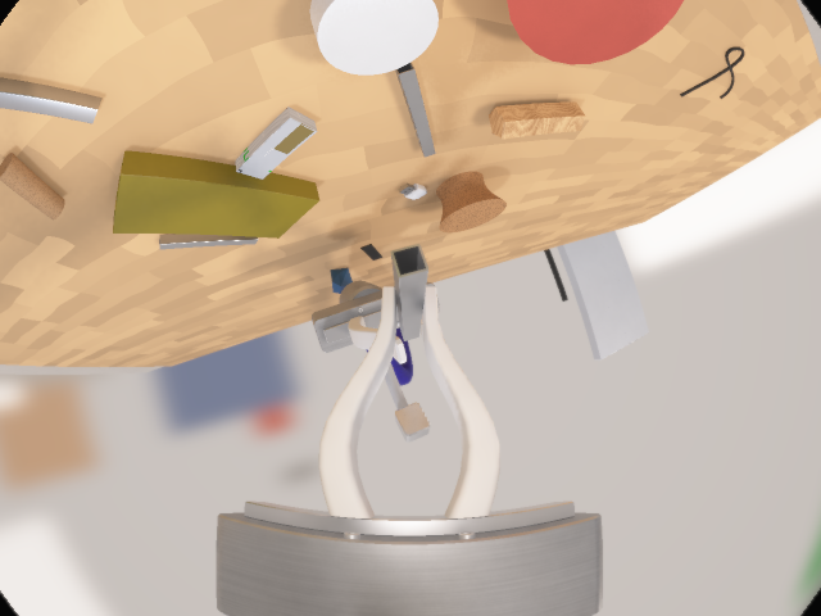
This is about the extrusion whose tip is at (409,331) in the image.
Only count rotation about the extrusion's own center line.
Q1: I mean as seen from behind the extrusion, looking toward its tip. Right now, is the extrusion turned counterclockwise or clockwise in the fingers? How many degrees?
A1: Counterclockwise, 17 deg
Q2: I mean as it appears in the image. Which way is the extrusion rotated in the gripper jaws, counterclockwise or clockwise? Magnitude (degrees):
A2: Counterclockwise, 17 deg
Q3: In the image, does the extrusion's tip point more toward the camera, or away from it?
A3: Away
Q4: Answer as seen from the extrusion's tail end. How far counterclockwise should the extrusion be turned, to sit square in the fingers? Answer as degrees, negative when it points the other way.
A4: -17
